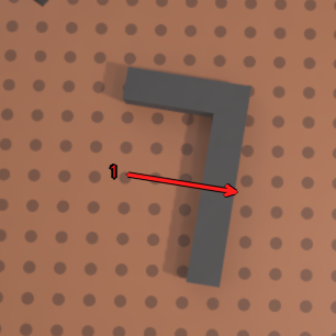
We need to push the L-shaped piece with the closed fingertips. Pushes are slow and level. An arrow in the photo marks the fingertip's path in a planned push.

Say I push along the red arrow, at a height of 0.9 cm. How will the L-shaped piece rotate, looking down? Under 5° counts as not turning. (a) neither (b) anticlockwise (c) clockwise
b
